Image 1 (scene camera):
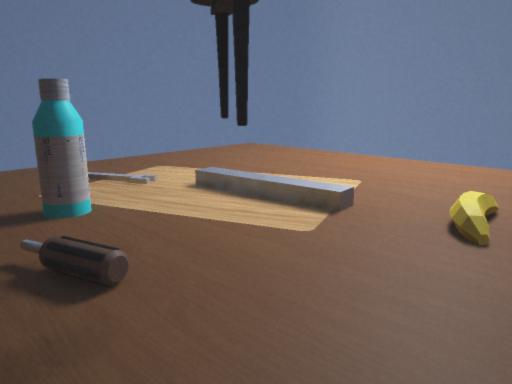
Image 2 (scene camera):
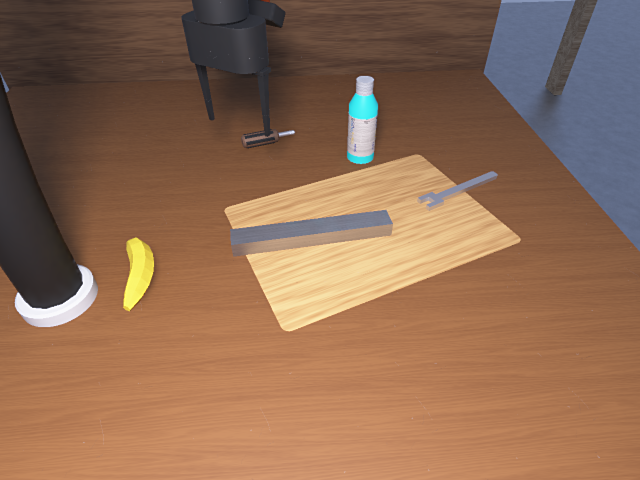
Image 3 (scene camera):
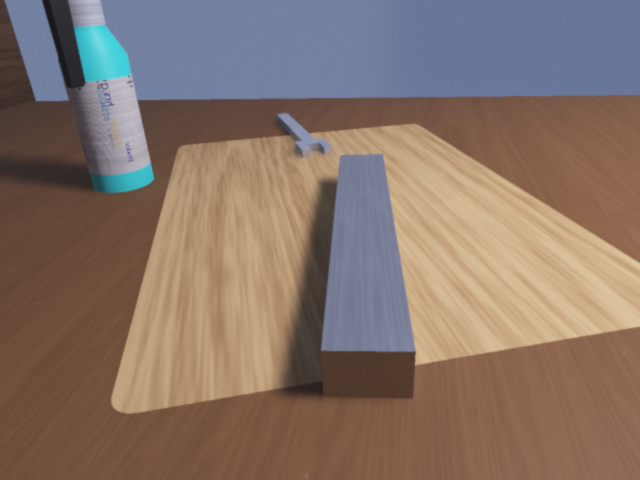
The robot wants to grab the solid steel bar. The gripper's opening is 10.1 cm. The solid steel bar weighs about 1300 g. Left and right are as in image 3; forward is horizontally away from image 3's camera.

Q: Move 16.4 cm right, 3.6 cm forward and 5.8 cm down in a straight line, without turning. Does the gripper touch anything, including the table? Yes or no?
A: No
